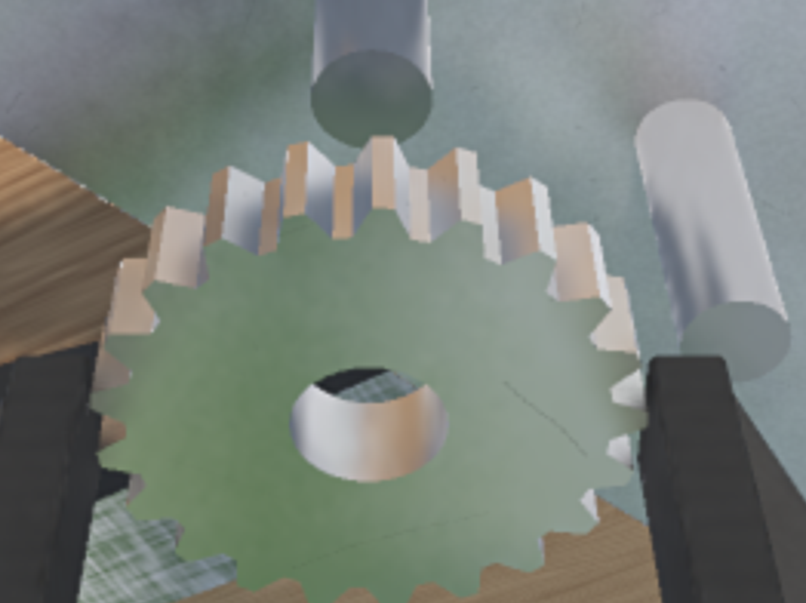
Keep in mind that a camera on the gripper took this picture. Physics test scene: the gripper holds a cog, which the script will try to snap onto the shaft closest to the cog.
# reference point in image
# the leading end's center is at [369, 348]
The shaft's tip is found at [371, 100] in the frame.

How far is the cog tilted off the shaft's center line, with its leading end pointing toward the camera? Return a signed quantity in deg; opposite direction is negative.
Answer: 0
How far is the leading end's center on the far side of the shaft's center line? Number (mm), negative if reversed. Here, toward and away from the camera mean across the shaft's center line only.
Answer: +2.6
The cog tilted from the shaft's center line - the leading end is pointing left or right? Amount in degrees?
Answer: 0°
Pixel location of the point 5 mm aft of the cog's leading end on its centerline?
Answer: [369, 396]
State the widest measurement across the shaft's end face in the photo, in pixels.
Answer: 122 px
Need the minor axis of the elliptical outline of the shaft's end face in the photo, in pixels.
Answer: 99 px
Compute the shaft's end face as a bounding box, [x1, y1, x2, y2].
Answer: [310, 49, 432, 149]
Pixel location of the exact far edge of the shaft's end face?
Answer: [371, 149]
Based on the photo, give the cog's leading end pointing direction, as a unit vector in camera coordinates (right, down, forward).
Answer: [0.00, -0.52, 0.85]
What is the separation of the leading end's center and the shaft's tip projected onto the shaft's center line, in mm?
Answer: 28.6 mm
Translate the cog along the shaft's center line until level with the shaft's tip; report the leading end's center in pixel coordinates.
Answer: [369, 123]
